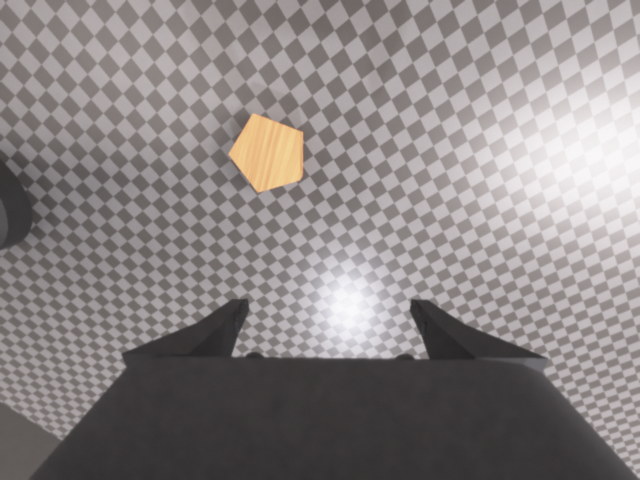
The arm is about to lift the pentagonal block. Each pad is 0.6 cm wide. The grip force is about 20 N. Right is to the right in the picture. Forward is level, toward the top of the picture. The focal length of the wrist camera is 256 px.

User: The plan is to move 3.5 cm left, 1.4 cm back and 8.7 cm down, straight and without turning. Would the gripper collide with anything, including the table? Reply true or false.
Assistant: false

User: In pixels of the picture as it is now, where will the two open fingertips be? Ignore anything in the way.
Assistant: [238, 250] and [328, 250]

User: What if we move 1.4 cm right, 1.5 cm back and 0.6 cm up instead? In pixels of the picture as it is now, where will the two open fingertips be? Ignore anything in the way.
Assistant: [280, 342] and [443, 343]

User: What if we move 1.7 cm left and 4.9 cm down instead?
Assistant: [243, 255] and [357, 254]
